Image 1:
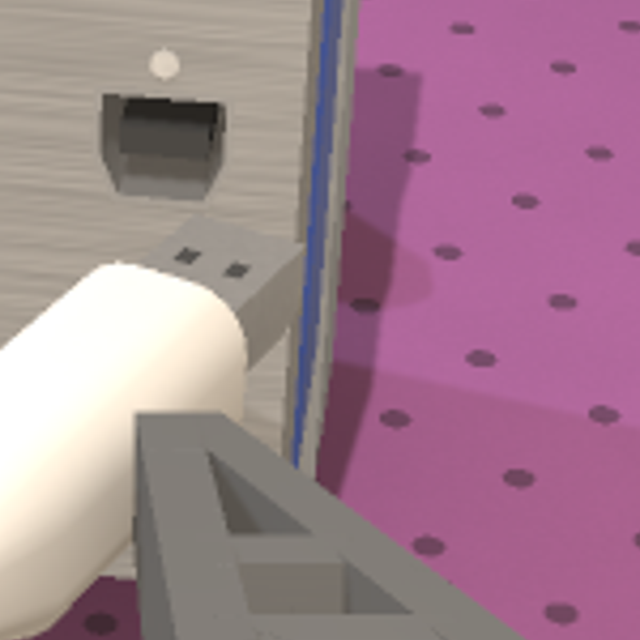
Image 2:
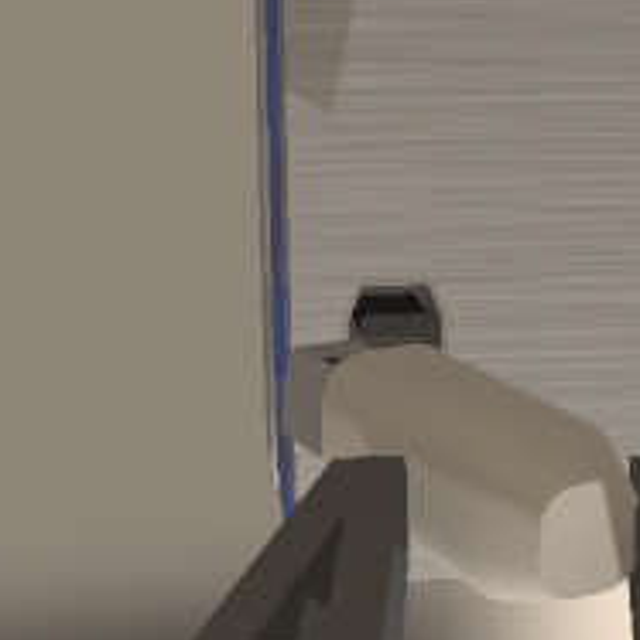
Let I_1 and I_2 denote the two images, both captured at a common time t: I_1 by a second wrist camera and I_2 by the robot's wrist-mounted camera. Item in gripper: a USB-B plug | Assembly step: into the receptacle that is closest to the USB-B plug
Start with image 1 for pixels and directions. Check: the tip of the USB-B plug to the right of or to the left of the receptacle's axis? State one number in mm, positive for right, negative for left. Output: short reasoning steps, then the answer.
Leading end at x=248, y=277, receptacle at x=162, y=148
Gap along the axis ≈ 17.8 mm
Pushed straight in, it lands at x=274, y=145
Its miss has a component of 108.6 px right
Scale that way ≈ 14.2 px/mm
Offset = 108.6 / 14.2 = 7.6 mm
Final answer: 7.6
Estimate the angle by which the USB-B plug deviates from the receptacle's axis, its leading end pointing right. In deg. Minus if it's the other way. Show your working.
Leading end at x=248, y=277
30 mm back along its center line: x=17, y=490
If it were straight, that would be at x=193, y=551
The difference has a component of 185.3 px left
At about 17.45 px/mm, that's 185.3 / 17.45 = 10.6 mm
Its back end leans asin(10.6 / 30) = 21° that way, so its leading end points right
Final answer: 21
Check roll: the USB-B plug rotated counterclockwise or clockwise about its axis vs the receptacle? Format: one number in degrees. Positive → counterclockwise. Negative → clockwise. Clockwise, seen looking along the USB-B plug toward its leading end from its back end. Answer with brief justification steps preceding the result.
Across its leading end, its midline runs from x=193, y=261 to x=303, y=293
Matched to the receptacle, that would run from x=193, y=261 to x=303, y=293
So it's rolled about 0°
Final answer: 0
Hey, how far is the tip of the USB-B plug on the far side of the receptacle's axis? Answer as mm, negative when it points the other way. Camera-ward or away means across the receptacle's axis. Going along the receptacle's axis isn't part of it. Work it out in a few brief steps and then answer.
Image 1: leading end at x=248, y=277, receptacle at x=162, y=148
Image 2: leading end at x=324, y=384, receptacle at x=395, y=327
Let g be the gap along the axis, d the offset away from image 1's camera, and s the offset to the right in image 1
s ≈ 7.6 mm
In image 1 it looks 6.7 mm out along the axis: 0.5 g + 0.87 d - 0.03 s = 6.7
In image 2 it looks 1.3 mm out along the axis: 0.22 g - 0.79 d - 0.58 s = 1.3
Solving: g = 17.8 mm, d = -2.3 mm
Final answer: -2.3
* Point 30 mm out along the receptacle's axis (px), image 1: x=101, y=381
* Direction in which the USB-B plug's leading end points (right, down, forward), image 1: [0.51, -0.44, 0.74]
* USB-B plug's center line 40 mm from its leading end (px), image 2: x=579, y=533
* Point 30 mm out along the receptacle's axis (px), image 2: x=436, y=401
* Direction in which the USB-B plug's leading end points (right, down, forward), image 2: [-0.51, -0.32, 0.80]
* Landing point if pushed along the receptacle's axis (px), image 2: x=312, y=342
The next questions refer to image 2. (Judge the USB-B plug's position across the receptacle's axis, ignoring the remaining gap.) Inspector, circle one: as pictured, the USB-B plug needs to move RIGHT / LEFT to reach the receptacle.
Right
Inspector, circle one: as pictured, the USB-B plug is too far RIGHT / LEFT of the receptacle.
Left
